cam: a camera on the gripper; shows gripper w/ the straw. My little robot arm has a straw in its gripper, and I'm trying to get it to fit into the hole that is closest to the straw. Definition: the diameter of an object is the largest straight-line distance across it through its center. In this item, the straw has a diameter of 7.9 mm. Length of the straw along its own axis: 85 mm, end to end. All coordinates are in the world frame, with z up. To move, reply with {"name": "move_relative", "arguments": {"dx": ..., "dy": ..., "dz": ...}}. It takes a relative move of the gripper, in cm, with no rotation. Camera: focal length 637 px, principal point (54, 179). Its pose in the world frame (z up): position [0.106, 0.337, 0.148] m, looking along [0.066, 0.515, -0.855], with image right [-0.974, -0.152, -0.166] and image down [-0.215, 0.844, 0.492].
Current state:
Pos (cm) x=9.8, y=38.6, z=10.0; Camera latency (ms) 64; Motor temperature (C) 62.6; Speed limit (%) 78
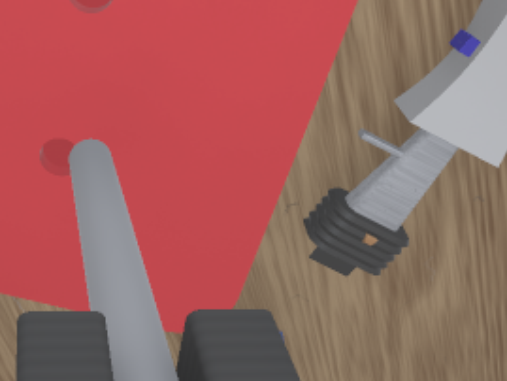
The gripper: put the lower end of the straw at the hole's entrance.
{"name": "move_relative", "arguments": {"dx": 0.6, "dy": 0.7, "dz": -1.1}}
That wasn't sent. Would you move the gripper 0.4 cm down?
{"name": "move_relative", "arguments": {"dx": 0.0, "dy": 0.0, "dz": -0.4}}
